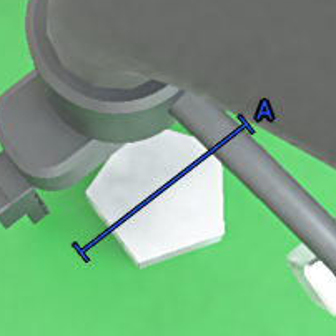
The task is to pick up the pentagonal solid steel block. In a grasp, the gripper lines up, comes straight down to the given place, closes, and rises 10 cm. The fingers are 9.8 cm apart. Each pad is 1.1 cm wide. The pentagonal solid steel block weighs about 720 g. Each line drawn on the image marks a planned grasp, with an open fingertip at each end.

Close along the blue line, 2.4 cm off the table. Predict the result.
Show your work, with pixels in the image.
Open fingertips: (80, 252) and (246, 124)
Way in: clear.
The fingers overlap it by 0.8 cm from their tips.
Width at the pads: 6.2 cm
Once gripped, the pads press on it head-on.
Weight: about 720 g
Center of mass: (160, 195), 0.4 cm horizontally from the middle of where it's gripped
The pads can hold that.
Answer: It's held firmly, and lifts cleanly.
